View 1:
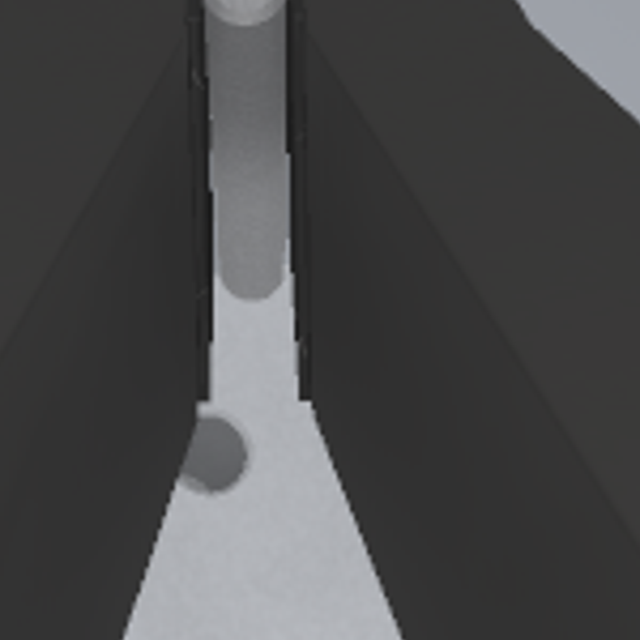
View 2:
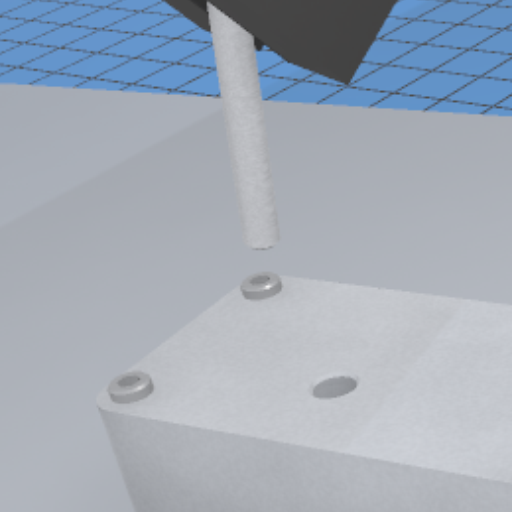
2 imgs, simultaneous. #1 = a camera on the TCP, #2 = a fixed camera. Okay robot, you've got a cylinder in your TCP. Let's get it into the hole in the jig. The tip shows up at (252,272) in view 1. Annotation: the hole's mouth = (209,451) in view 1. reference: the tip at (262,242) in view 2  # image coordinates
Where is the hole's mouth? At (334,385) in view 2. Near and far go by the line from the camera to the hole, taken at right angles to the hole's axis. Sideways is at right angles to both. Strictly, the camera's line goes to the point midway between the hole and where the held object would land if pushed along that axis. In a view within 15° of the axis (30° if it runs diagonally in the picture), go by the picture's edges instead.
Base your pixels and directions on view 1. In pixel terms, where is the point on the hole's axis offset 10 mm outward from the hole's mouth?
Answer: (227,416)
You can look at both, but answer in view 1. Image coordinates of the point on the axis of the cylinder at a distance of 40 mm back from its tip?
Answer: (246,43)
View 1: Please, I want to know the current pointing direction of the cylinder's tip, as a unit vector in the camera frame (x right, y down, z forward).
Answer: [0.02, 0.51, 0.86]
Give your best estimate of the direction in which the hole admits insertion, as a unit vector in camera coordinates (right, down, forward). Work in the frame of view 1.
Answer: [-0.15, 0.50, 0.85]
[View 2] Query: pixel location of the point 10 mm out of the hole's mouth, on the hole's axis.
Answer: (318,326)
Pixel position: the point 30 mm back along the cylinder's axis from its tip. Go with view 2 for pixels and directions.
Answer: (232,36)
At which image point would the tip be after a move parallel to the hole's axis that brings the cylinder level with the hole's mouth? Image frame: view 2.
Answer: (306,405)
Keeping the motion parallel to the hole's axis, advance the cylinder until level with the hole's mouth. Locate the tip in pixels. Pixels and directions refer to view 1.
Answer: (203,380)
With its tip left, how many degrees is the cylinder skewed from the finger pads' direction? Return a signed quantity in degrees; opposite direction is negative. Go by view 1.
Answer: 0
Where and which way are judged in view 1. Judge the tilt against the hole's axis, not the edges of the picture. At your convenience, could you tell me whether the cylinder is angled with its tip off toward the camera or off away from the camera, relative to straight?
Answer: Away
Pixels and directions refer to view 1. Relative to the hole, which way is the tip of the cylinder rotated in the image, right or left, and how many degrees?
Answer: Right, 9 degrees
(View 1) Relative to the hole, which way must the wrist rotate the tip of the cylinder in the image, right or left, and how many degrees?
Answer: Left, 9 degrees
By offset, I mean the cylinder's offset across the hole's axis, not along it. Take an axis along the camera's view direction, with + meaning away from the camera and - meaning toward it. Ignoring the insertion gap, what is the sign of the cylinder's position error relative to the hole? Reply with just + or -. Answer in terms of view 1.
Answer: +
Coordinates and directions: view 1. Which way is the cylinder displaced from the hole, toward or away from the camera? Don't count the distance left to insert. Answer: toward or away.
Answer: away
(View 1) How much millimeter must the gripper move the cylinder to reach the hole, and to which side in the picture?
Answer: 3.1 mm to the right
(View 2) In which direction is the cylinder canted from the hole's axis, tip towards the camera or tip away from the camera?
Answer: away
